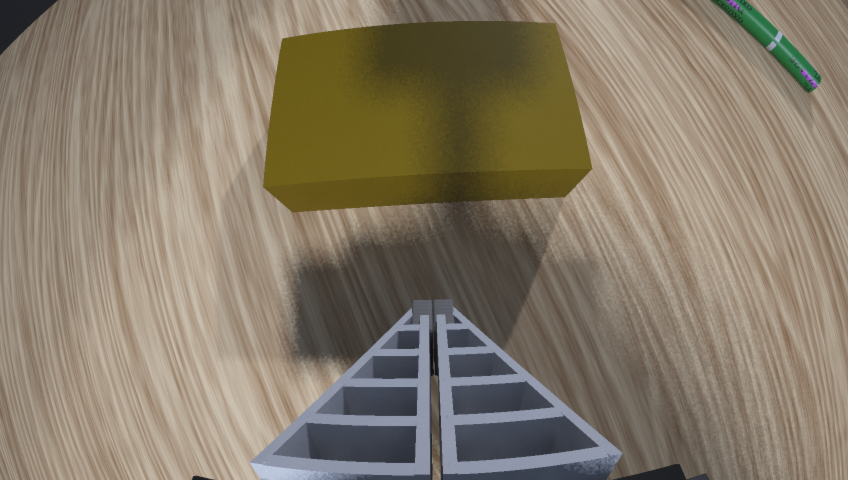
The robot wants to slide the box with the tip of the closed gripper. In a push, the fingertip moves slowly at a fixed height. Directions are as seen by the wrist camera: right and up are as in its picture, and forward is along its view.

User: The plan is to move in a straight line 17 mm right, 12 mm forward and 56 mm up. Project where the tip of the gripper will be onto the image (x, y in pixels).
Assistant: [482, 151]

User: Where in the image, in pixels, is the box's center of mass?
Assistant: [423, 110]

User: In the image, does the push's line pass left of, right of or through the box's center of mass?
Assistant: Right of it

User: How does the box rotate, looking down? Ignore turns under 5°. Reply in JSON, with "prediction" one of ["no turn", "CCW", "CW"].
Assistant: {"prediction": "CCW"}

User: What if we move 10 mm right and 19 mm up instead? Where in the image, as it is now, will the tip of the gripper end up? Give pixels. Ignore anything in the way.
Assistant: [466, 261]

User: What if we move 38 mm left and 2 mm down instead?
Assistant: [315, 325]
